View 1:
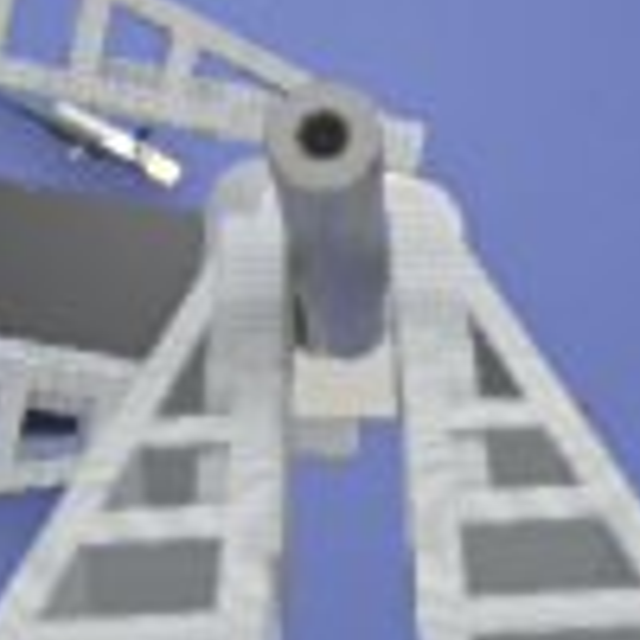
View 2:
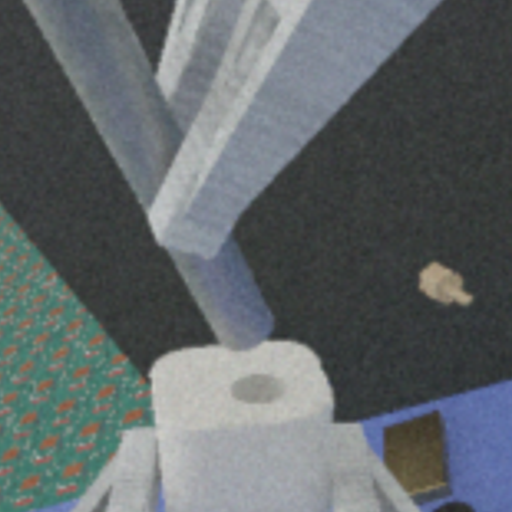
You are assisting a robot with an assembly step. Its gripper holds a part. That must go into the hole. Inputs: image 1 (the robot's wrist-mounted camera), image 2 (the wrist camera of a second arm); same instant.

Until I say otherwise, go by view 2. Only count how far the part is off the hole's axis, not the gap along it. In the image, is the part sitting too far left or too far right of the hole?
Left
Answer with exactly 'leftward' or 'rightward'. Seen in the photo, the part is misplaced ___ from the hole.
leftward
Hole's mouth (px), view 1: (326, 320)
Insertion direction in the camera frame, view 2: [0.03, 0.84, 0.54]
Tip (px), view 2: (246, 329)
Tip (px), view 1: (348, 320)
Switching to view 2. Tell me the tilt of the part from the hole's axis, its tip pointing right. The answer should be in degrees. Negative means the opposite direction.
18
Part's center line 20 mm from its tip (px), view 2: (191, 226)
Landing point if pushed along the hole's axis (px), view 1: (325, 306)
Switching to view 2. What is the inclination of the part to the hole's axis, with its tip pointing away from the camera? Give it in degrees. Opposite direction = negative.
20
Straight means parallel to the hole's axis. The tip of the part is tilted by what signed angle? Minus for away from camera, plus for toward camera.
-20°
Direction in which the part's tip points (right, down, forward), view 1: [0.01, 0.29, 0.96]
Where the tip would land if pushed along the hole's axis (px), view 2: (248, 390)
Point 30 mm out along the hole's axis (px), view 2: (252, 191)
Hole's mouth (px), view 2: (259, 388)
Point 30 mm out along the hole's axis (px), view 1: (401, 373)
